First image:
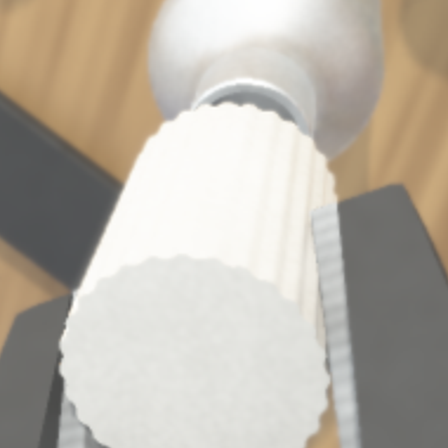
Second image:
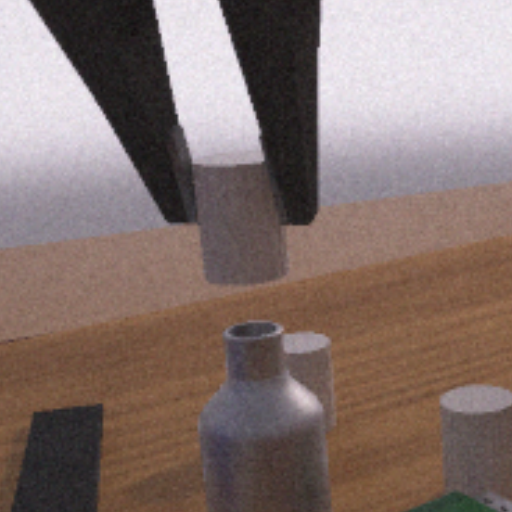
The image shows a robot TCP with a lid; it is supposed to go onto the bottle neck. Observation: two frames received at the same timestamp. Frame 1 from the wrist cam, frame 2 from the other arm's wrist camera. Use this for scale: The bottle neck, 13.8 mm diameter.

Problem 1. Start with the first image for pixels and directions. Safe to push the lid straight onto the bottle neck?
Yes. It's lined up and straight, so push it straight on.
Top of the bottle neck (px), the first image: [247, 141]
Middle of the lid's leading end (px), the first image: [233, 198]
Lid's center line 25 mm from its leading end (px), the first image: [195, 360]
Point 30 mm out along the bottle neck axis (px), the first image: [212, 299]
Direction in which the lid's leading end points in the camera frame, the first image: [0.15, -0.32, 0.93]
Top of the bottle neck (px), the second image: [252, 329]
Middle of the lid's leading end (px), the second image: [247, 274]
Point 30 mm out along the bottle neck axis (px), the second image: [240, 202]
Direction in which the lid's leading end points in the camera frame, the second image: [0.05, 0.96, 0.29]
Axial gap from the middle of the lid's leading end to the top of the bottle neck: 13 mm
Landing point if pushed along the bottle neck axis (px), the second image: [252, 329]
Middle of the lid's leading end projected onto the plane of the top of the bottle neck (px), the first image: [246, 138]
